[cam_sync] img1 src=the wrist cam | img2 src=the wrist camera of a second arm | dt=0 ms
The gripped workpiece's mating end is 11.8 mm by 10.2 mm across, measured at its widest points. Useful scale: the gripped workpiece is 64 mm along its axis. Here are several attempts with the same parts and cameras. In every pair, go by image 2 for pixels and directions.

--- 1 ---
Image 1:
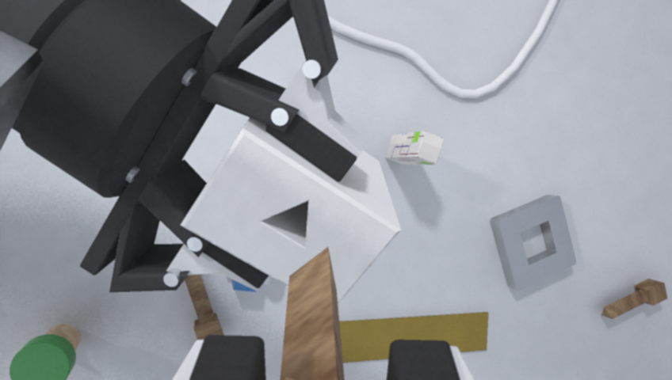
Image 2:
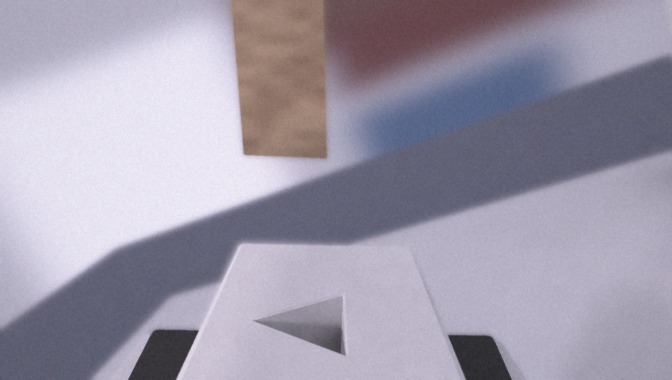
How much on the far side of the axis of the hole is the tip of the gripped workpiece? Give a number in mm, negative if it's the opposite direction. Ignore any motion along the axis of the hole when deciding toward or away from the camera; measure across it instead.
7.1
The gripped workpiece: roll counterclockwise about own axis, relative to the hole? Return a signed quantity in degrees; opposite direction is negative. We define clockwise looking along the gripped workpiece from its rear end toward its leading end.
14.6
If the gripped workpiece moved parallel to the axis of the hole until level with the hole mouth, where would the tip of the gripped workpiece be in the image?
[293, 293]

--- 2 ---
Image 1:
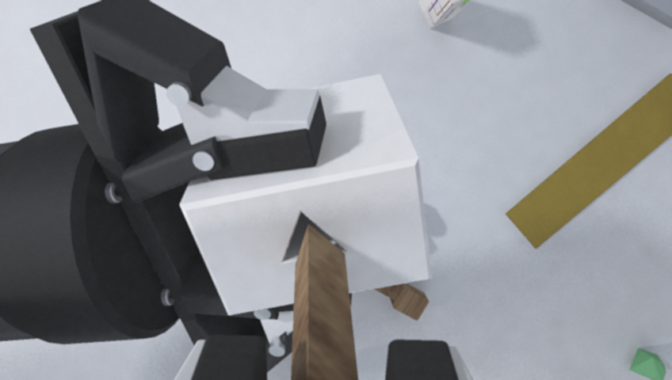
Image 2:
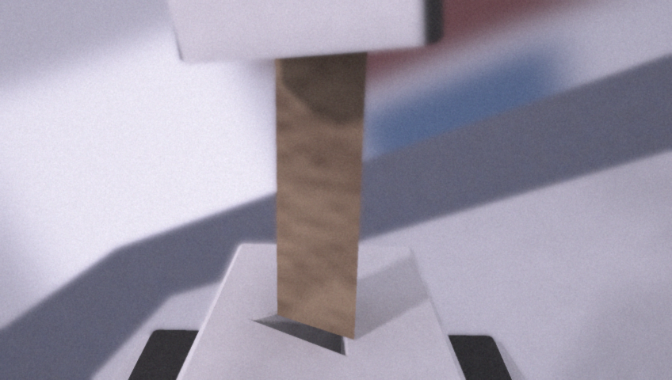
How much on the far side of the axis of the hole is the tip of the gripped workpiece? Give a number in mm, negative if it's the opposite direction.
1.1
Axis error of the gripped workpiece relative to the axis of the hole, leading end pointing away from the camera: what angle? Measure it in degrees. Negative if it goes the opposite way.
0.0
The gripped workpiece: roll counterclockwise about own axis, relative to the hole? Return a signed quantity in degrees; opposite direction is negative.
2.2
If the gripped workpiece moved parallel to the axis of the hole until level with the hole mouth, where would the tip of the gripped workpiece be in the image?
[326, 315]

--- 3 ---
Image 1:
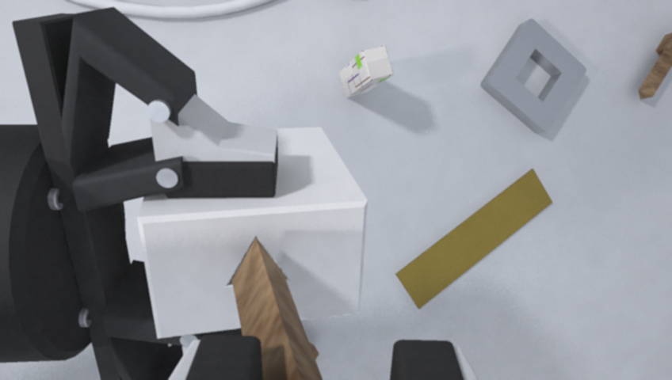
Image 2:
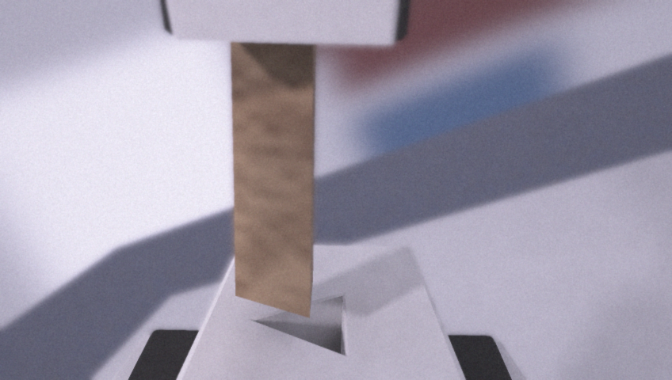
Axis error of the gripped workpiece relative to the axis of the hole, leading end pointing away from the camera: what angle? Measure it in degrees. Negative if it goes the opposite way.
-5.2
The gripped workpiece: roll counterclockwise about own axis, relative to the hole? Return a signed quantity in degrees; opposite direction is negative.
0.0
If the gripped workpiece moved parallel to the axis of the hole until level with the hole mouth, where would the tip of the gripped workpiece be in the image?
[286, 320]
